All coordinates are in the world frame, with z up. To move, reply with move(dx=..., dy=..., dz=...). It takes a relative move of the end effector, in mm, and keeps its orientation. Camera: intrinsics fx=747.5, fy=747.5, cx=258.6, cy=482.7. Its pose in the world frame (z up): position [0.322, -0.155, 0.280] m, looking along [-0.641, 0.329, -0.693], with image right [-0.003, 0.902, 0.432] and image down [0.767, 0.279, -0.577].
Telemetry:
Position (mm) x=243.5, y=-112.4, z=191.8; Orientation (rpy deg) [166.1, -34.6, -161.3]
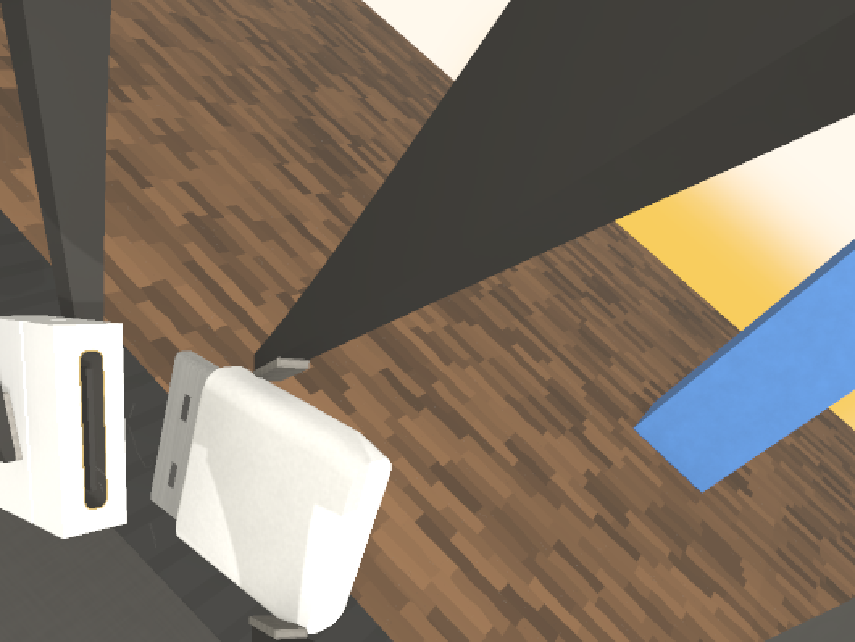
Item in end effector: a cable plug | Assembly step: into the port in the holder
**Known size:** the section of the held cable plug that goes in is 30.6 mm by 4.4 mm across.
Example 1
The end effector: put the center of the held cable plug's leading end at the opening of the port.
move(dx=-4.9, dy=-11.8, dz=-12.4)
